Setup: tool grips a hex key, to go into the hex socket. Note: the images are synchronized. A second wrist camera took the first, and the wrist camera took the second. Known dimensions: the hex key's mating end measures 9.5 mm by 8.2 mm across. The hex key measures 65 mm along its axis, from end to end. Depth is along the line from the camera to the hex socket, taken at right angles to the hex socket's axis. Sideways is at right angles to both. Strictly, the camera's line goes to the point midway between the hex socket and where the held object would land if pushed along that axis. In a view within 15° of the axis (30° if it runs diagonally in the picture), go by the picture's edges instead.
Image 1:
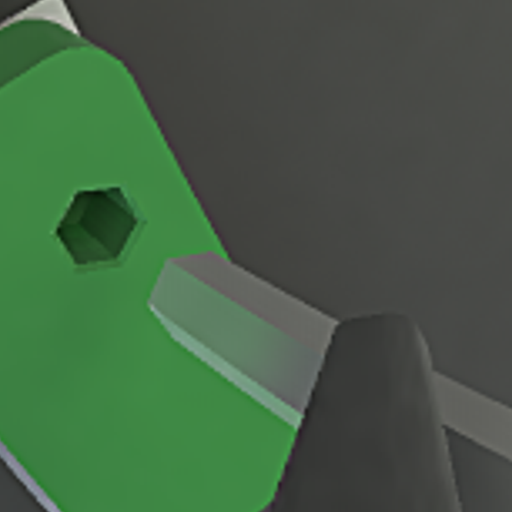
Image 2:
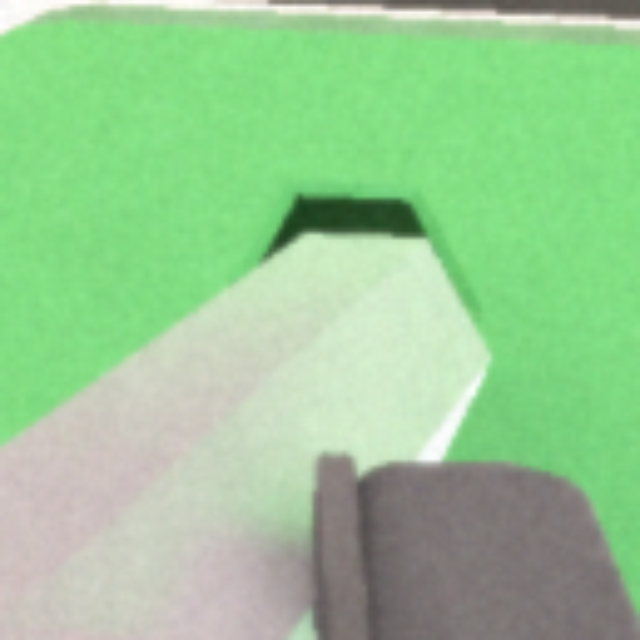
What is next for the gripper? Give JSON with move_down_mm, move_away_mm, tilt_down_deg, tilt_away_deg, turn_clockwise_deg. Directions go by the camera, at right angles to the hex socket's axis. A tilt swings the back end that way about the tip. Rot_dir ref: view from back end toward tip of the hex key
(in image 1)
{"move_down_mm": 0.9, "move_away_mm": -1.0, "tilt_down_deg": 3, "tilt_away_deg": 10, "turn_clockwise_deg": 2}
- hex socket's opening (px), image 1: x=100, y=228
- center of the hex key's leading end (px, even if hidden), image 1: x=189, y=293
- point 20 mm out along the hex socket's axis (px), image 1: x=191, y=306
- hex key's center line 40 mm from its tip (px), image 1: x=438, y=447
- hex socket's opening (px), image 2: x=352, y=305
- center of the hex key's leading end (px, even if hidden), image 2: x=371, y=350
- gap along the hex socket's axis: 17 mm
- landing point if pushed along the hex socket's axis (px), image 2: x=368, y=279
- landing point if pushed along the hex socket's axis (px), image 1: x=111, y=227
